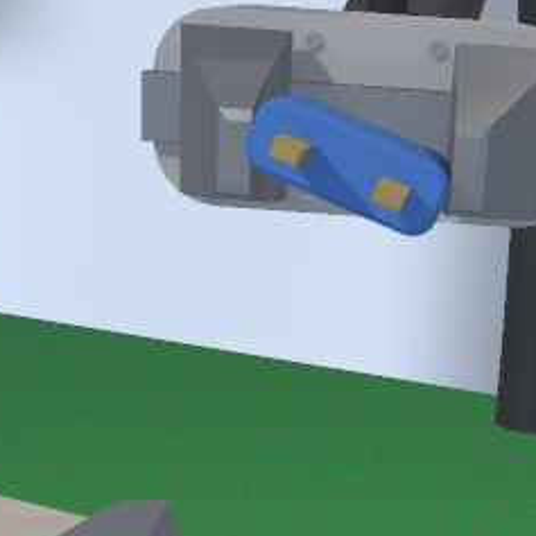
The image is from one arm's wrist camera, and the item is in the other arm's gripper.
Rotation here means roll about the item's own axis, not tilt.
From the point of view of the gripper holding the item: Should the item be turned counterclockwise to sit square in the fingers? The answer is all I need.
No

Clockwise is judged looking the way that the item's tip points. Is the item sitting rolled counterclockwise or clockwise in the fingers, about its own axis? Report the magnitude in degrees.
19° counterclockwise
